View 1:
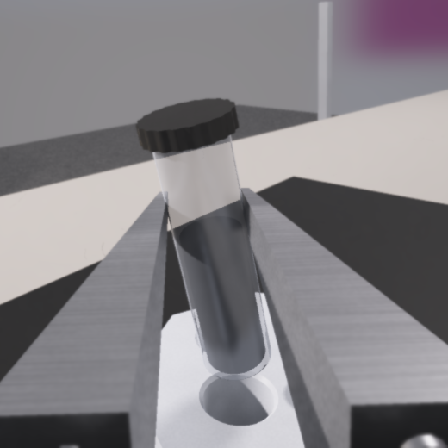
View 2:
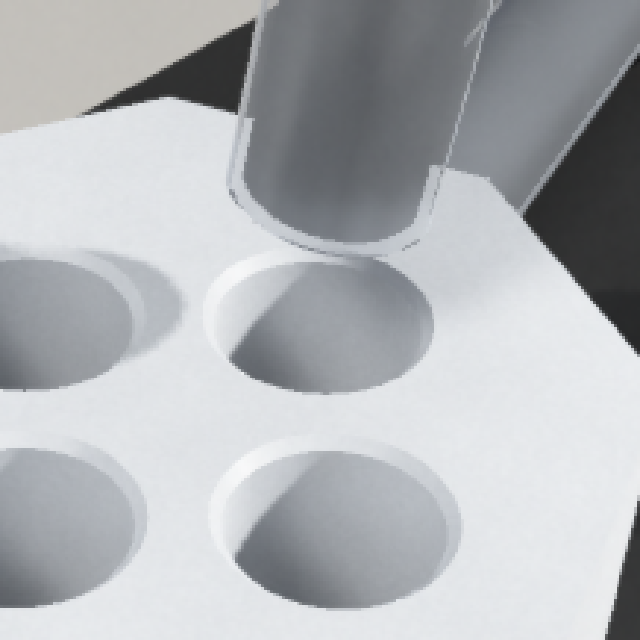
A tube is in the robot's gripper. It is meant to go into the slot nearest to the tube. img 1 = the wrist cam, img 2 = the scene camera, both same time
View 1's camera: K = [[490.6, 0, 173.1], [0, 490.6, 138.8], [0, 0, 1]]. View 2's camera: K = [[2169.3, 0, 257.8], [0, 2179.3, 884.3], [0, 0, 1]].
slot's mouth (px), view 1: (238, 395)
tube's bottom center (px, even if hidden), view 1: (237, 355)
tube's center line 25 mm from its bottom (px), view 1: (223, 292)
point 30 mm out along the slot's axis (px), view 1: (235, 315)
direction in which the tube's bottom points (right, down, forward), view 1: [0.21, 0.93, 0.29]
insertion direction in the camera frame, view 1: [0.05, 0.98, 0.21]
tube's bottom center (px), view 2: (326, 205)
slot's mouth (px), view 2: (318, 317)
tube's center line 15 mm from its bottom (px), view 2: (358, 75)
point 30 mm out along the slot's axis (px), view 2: (337, 80)
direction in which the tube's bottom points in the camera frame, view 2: [-0.20, 0.67, 0.71]
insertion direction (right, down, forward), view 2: [-0.05, 0.61, 0.79]
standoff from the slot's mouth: 15.1 mm
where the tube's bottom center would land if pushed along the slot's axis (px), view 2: (317, 318)
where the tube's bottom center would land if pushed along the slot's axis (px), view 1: (238, 395)
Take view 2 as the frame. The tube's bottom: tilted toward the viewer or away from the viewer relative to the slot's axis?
toward
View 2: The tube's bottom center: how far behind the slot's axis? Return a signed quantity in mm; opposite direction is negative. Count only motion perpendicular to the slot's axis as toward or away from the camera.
-0.1
